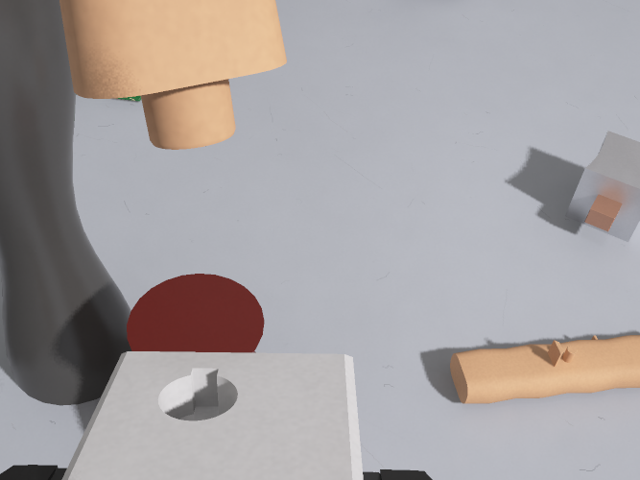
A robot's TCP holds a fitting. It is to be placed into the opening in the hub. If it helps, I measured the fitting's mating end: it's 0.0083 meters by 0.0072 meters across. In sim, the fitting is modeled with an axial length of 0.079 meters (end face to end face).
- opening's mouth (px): [198, 396]

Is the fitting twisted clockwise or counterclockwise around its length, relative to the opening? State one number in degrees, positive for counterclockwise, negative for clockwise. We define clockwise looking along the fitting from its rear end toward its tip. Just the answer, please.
28

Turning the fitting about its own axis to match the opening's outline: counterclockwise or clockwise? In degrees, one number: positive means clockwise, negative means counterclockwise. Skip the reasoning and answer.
28

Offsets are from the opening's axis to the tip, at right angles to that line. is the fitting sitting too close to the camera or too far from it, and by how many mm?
too close to the camera, 2.5 mm

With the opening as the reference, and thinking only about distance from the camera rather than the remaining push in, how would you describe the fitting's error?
Closer to the camera than the target
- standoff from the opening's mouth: 27.9 mm
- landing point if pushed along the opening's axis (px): [210, 409]

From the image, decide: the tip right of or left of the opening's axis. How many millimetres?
right, 1.2 mm

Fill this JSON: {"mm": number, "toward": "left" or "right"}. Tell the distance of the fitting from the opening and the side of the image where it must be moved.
{"mm": 1.2, "toward": "left"}
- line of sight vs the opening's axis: 55°
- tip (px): [193, 137]

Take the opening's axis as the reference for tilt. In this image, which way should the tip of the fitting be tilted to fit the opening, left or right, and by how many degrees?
Left, 6 degrees

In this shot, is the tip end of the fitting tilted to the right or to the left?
It's tilted to the right.
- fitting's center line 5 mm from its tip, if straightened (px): [189, 75]
